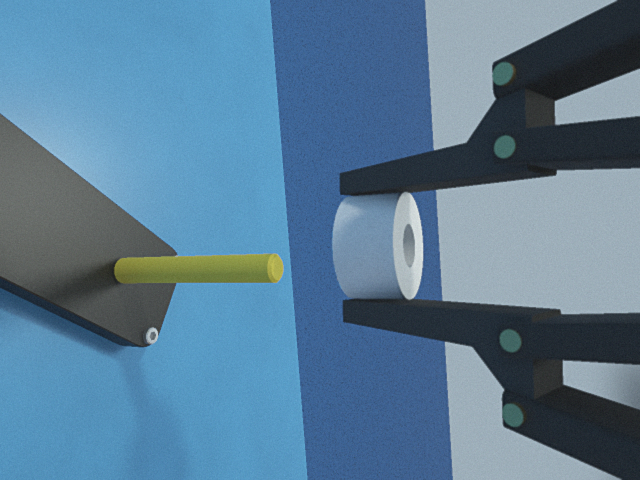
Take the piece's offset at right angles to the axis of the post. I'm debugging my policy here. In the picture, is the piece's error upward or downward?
Upward
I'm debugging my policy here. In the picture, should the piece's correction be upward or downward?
Downward
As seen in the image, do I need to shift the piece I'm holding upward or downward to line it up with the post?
downward
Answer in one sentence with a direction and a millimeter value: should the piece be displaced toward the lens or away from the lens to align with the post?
It should be displaced 3.0 mm away from the lens.
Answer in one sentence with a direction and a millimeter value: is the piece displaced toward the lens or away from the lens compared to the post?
It is displaced 3.0 mm toward the lens.
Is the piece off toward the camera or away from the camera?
toward the camera
